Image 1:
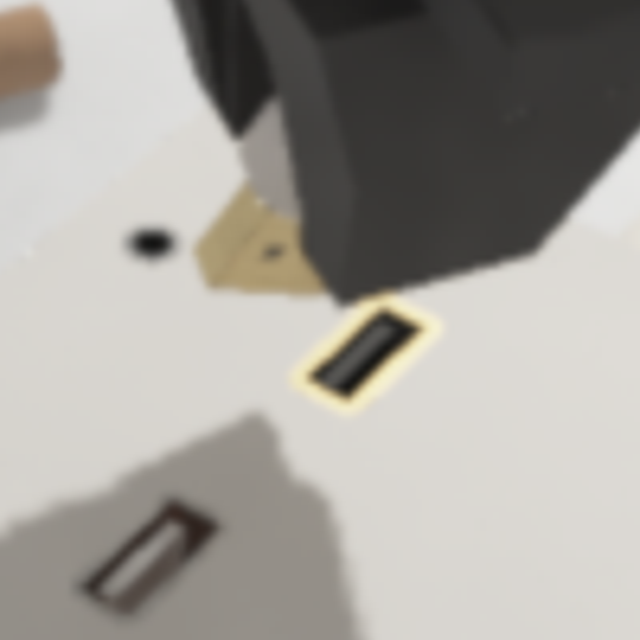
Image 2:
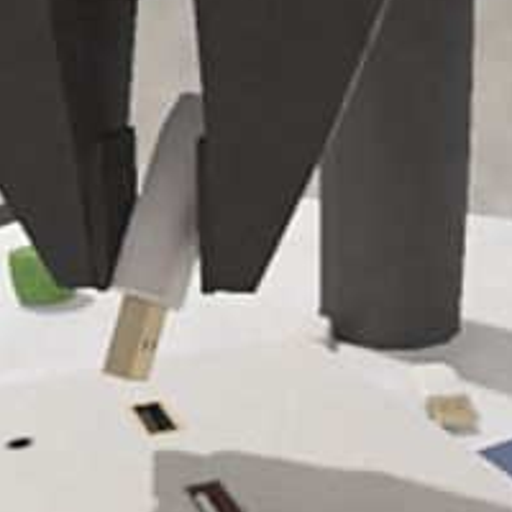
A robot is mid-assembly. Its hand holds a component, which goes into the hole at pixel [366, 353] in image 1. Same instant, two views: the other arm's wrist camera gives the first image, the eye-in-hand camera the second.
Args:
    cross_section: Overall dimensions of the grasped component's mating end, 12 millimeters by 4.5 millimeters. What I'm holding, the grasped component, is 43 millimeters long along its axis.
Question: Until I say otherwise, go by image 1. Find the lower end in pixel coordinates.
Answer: (256,274)
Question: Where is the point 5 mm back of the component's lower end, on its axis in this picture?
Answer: (286,237)
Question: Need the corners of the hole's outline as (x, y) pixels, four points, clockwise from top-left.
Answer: (300,379), (382,302), (430,326), (348,404)
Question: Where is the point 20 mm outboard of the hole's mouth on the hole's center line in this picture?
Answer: (380,173)
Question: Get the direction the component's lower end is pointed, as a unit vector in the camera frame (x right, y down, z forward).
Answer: [-0.48, 0.64, 0.60]
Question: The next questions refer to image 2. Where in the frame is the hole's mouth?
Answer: (154,417)
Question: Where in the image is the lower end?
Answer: (125,378)
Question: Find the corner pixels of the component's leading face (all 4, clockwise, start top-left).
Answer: (100,373), (122,374), (148,382), (128,381)
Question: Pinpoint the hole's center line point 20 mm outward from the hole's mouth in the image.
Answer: (145,303)
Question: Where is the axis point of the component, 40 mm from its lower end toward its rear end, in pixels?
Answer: (200,128)
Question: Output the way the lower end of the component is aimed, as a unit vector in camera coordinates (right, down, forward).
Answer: [-0.28, 0.96, 0.05]
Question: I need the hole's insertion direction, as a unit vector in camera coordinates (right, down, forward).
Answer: [0.01, 0.91, 0.42]
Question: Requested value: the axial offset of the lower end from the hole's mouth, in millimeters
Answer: 11.5 mm
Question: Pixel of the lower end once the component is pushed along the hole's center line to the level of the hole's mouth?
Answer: (132,445)
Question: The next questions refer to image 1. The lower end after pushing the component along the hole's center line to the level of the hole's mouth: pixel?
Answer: (251,376)
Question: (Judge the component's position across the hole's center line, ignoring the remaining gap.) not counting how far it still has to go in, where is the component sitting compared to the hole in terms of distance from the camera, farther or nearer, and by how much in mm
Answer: nearer, 3.9 mm
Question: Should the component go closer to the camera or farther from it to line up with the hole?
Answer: Farther
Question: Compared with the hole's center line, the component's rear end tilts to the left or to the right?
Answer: Right
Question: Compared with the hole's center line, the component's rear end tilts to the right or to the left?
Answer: Right
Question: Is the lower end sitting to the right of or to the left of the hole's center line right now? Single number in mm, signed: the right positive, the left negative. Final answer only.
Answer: -9.6
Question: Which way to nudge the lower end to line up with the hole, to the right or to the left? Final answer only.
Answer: Right
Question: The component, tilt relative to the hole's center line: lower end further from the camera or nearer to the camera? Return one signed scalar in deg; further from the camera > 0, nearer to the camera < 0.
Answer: 3
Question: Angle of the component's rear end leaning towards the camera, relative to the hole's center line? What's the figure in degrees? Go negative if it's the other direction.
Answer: 3
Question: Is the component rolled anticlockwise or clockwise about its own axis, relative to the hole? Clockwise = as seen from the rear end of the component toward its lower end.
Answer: Clockwise
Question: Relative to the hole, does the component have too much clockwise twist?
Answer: Yes.
